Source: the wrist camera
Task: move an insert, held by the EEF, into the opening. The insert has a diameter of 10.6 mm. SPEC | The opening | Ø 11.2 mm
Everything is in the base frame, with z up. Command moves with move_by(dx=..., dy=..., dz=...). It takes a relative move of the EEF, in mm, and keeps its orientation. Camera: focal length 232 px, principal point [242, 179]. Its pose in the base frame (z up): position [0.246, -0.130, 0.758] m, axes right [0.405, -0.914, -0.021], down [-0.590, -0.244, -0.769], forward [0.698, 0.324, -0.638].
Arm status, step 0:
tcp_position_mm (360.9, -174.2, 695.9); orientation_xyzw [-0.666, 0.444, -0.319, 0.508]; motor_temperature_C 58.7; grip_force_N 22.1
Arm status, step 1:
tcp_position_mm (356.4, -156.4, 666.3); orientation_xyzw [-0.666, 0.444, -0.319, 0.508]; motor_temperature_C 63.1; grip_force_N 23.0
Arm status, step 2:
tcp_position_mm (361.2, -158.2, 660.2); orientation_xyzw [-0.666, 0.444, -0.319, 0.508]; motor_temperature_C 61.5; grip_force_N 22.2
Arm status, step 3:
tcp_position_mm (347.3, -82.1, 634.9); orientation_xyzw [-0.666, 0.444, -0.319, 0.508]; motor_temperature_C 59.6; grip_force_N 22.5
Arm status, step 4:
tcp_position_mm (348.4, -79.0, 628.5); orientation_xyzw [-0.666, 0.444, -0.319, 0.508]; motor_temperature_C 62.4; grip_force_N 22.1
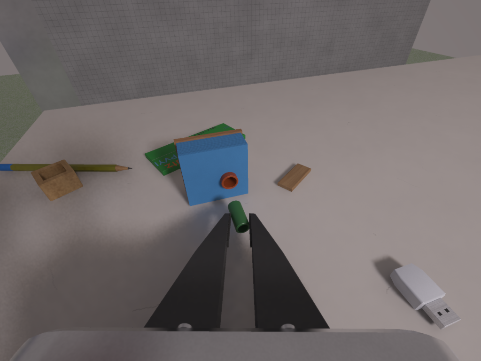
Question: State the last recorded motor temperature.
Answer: 62.4 C
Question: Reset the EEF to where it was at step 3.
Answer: move_by(dx=-1.1, dy=-3.1, dz=6.4)
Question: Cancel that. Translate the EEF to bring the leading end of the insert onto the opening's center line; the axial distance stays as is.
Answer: move_by(dx=1.5, dy=-1.7, dz=5.4)
